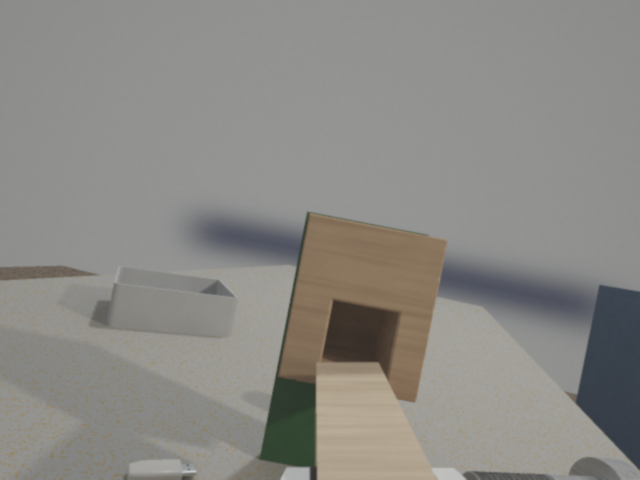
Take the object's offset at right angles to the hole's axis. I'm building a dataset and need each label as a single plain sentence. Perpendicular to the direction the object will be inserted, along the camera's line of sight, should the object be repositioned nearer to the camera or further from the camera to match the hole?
It should be repositioned nearer to the camera.

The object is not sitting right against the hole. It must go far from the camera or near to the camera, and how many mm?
Near to the camera, by 17.9 mm.

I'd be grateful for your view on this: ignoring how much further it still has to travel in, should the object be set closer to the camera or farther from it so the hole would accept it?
closer

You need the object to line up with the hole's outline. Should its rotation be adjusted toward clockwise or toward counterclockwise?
It should be adjusted toward clockwise.

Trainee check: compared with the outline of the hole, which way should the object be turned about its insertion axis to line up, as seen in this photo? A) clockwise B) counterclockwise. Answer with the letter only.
A

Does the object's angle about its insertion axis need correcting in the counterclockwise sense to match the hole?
No.

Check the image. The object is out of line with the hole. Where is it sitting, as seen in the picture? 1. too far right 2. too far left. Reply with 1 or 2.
2

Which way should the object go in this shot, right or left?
It should go right.

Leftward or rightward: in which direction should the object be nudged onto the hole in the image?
Rightward
